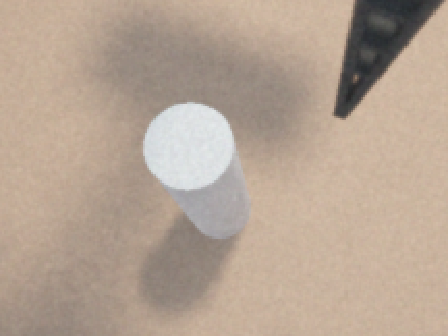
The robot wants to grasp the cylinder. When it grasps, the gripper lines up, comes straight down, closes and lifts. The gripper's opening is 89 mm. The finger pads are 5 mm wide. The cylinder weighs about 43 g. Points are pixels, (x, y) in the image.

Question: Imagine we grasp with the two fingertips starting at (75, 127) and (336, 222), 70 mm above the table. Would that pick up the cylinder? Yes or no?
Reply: Yes
